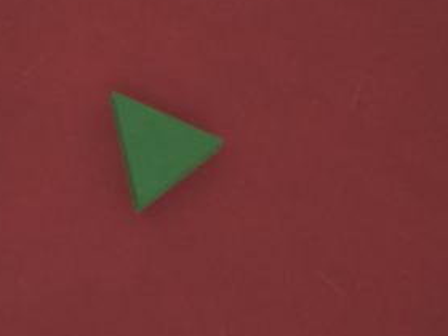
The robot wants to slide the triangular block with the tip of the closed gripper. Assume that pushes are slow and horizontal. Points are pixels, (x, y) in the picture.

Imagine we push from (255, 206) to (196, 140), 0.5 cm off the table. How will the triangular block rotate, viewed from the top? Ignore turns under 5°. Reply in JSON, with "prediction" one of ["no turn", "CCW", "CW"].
{"prediction": "CCW"}
